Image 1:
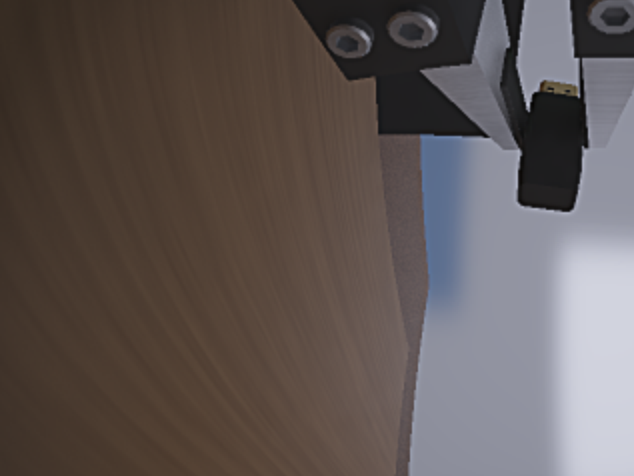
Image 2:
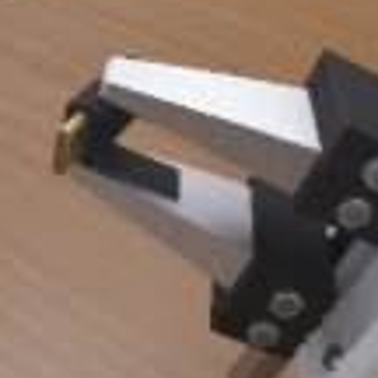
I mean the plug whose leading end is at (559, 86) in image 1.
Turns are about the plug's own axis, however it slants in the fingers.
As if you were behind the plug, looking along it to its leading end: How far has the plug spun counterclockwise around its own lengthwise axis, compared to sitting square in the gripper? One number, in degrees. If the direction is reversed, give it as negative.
-13
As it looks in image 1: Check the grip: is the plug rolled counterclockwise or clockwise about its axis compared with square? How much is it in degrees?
13° clockwise
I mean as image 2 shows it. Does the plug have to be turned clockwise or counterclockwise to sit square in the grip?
Clockwise
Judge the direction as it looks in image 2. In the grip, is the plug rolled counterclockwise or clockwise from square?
Counterclockwise
